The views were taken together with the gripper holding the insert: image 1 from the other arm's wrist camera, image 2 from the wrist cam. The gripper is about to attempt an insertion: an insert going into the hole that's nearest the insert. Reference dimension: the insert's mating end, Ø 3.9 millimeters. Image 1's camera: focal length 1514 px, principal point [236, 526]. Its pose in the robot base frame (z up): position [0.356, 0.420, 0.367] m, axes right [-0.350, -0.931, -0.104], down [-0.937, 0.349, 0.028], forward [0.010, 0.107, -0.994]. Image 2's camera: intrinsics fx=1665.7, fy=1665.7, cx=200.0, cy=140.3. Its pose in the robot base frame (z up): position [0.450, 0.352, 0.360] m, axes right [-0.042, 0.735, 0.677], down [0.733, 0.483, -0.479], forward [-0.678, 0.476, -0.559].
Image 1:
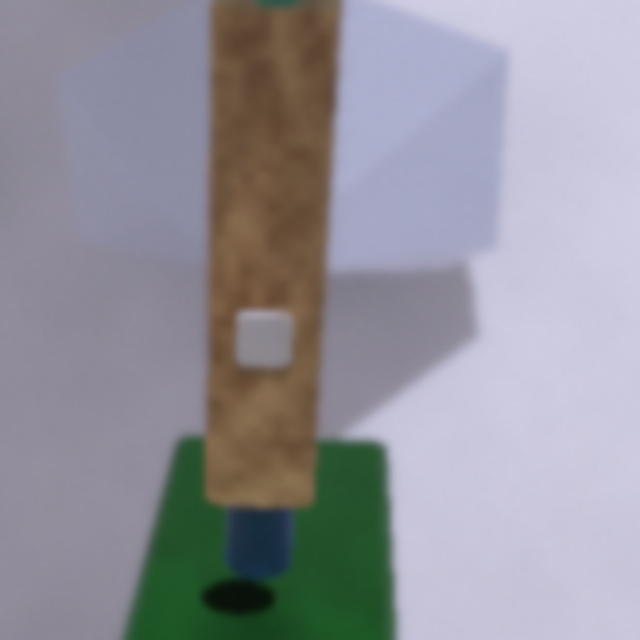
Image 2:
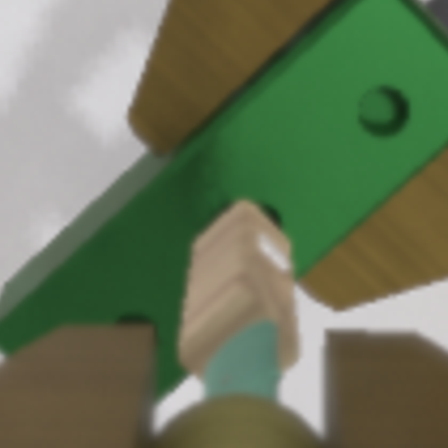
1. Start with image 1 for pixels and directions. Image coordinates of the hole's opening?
[238, 596]
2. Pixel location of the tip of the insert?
[258, 563]
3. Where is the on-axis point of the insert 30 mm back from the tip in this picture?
[276, 45]
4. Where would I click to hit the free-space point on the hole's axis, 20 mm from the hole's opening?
[239, 271]
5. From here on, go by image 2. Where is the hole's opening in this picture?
[256, 226]
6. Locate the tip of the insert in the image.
[241, 230]
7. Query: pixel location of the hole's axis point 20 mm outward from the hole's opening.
[258, 302]
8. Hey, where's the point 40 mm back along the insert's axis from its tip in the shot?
[239, 392]
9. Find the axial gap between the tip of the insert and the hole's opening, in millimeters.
1.8 mm
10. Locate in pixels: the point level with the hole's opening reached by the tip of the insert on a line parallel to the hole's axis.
[242, 224]
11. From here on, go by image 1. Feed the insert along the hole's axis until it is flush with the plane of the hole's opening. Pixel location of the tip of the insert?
[258, 590]
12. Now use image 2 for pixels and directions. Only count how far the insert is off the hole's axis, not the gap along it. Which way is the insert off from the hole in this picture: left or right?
left
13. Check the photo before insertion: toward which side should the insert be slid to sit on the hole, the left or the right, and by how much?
The right, 1.3 mm
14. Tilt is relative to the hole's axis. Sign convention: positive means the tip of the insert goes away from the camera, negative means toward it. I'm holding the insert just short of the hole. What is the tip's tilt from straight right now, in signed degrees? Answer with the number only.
2
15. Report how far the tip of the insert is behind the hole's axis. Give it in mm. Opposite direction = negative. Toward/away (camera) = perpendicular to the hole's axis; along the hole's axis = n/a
-0.3
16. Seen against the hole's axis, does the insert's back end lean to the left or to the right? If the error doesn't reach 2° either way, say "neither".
neither
